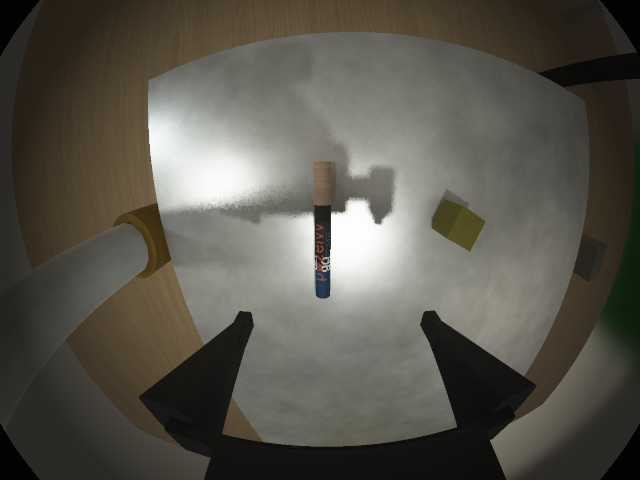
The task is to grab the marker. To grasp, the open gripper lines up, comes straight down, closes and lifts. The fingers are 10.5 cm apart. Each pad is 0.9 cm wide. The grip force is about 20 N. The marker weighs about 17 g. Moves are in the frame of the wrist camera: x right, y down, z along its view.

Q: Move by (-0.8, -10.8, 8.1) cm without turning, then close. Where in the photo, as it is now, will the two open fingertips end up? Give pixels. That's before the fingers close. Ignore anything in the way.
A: (268, 178) and (378, 179)

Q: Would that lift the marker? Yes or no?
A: Yes
